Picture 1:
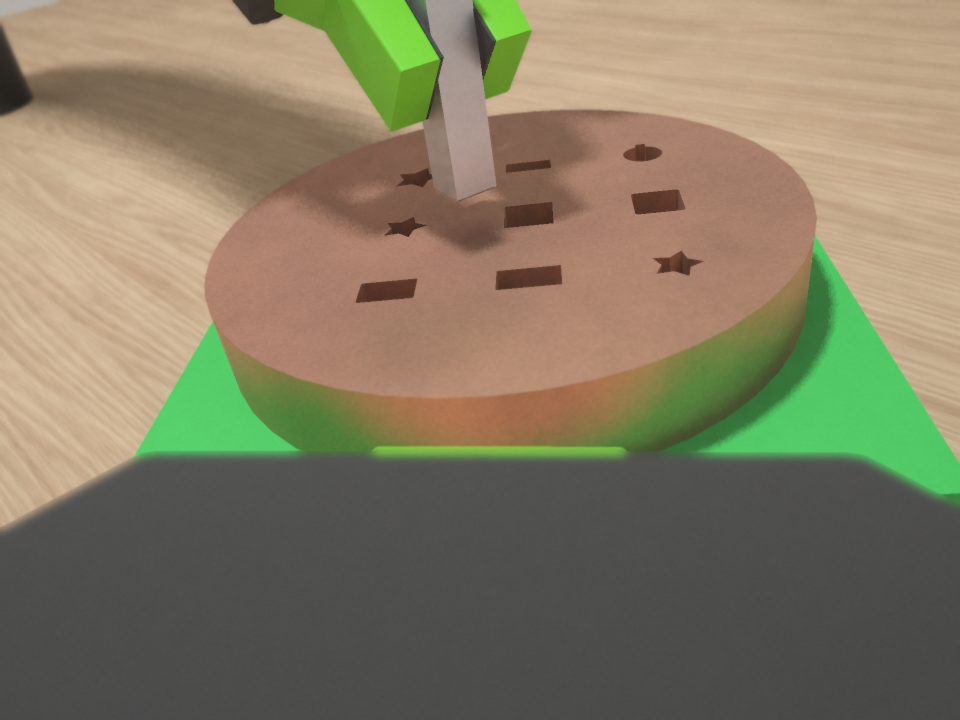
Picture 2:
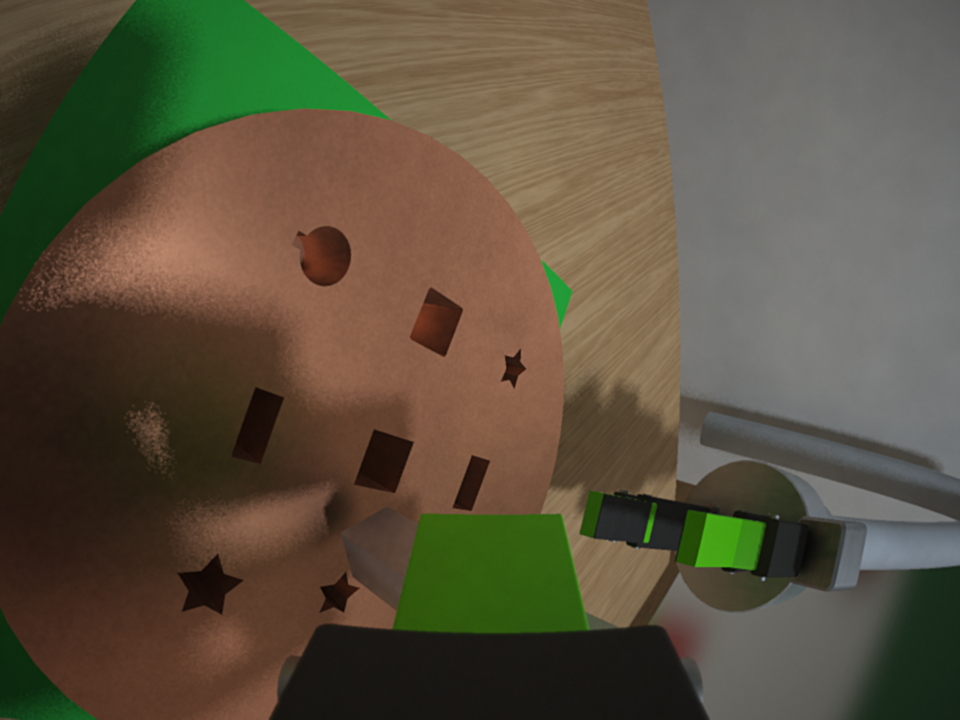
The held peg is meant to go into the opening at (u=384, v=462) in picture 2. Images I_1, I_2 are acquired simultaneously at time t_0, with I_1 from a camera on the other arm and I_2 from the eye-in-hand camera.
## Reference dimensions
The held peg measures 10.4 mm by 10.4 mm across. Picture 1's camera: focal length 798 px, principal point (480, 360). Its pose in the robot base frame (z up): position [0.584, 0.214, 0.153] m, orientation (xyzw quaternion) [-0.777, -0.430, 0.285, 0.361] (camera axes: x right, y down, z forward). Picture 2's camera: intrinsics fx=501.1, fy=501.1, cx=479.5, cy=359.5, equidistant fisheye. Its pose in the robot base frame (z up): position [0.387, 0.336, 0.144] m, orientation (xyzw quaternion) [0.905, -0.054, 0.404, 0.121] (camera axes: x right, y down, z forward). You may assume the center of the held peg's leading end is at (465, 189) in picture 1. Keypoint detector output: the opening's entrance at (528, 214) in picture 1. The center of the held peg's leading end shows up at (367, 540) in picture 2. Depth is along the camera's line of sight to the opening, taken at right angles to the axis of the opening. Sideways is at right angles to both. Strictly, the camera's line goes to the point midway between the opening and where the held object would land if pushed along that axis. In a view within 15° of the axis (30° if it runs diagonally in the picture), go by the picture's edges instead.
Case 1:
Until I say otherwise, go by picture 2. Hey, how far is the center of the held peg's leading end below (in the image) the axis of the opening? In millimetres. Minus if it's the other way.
14.2

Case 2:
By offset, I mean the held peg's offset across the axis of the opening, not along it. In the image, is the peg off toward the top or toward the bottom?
Bottom

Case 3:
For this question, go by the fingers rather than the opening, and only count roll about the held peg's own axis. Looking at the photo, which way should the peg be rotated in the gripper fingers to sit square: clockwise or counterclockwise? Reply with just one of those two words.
clockwise

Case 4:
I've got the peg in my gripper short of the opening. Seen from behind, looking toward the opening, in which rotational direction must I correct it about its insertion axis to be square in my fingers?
Clockwise

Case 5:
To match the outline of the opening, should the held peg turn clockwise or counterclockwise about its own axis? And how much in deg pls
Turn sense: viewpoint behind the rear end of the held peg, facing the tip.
Clockwise, 35.8 degrees
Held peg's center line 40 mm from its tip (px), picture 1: (436, 2)
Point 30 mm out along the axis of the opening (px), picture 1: (514, 81)
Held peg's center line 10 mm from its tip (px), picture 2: (403, 564)
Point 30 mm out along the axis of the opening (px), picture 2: (507, 522)
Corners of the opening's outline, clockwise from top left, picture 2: (373, 429), (414, 441), (395, 493), (353, 484)
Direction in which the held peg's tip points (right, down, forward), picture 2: [-0.74, -0.17, 0.65]
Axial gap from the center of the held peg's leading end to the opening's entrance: 6.2 mm
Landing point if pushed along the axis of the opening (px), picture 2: (347, 526)
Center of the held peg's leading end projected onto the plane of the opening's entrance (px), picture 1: (469, 214)
